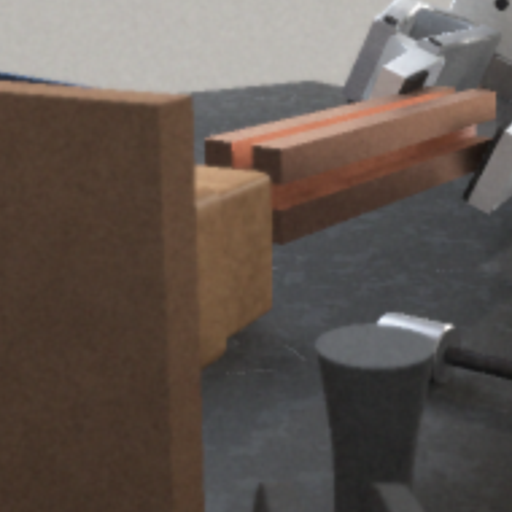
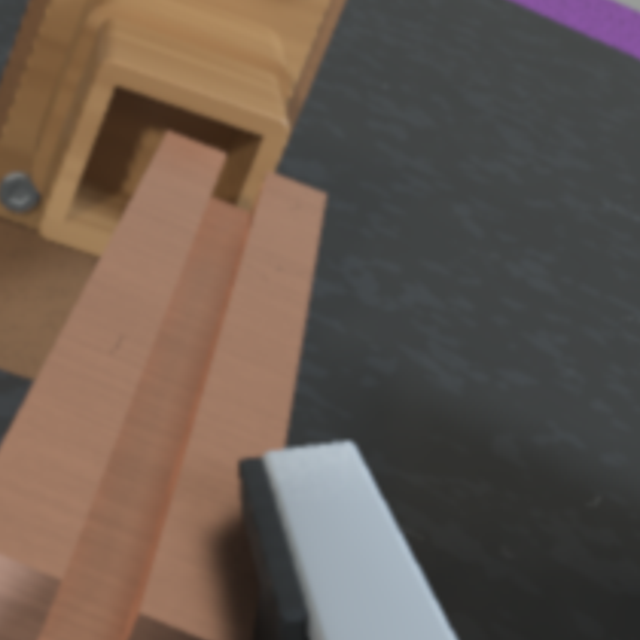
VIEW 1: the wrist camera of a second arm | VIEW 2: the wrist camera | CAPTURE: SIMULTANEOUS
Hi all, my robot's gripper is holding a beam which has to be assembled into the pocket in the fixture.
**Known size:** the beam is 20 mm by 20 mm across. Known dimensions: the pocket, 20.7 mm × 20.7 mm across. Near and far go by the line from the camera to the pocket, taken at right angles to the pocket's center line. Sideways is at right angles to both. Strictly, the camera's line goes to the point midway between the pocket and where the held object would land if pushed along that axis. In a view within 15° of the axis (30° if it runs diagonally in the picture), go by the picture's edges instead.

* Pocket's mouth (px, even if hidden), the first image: [209, 235]
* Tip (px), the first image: [242, 191]
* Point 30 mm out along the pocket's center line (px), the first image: [282, 200]
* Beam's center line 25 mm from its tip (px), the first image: [312, 169]
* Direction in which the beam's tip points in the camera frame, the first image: [-0.57, 0.21, -0.80]
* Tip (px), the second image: [216, 237]
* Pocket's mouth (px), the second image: [162, 180]
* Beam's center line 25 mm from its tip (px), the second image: [189, 314]
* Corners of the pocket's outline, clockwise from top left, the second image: [115, 84], [264, 135], [208, 273], [62, 224]
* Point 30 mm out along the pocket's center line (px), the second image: [167, 272]
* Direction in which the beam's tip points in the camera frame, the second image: [0.13, -0.23, 0.96]
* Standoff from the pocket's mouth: 22.5 mm
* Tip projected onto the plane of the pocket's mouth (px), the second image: [208, 171]
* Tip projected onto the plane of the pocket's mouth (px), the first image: [184, 216]
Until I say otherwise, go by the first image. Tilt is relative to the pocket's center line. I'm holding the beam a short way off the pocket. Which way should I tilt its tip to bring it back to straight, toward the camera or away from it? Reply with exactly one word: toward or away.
toward
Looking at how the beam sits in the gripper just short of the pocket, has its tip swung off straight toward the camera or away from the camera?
Its tip has swung 9° away from the camera.
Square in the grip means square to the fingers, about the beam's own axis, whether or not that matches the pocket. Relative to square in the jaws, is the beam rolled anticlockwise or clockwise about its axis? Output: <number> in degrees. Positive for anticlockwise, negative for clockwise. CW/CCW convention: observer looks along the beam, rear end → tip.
-25
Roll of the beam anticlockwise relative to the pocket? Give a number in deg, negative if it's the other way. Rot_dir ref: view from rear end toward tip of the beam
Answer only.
0
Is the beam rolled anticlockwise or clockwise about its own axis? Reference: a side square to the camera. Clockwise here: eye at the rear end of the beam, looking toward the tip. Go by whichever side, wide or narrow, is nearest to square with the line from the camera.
Anticlockwise
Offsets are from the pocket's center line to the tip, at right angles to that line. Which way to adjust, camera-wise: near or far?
Near.
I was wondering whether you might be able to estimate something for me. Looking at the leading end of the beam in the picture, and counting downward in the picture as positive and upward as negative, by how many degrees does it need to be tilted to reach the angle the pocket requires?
+5°
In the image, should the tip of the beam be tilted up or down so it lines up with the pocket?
down
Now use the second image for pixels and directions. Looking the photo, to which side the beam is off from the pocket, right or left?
Right
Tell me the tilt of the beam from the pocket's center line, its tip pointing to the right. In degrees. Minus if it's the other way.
9
